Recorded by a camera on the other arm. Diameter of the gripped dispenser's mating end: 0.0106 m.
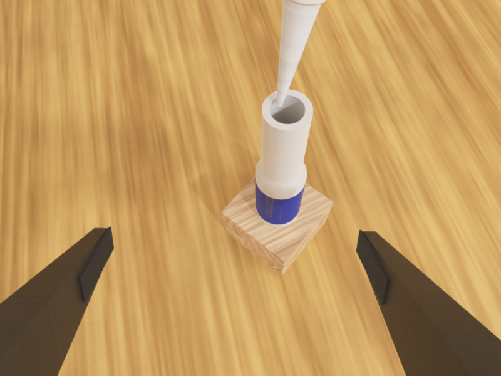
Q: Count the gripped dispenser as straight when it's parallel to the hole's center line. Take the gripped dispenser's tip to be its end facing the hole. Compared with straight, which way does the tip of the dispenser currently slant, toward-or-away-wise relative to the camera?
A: Toward the camera
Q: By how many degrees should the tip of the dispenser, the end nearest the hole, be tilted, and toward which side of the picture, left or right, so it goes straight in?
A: 7° to the right
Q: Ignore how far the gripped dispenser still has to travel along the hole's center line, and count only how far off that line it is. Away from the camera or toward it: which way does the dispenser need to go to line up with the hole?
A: toward
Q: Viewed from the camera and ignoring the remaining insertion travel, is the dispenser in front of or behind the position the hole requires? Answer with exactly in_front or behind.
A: behind
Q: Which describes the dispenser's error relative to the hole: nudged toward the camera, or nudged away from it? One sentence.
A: It's nudged away from the camera.
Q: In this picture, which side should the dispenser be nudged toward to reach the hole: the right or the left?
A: It should be nudged toward the right.
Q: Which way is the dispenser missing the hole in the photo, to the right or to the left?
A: It's missing it to the left.
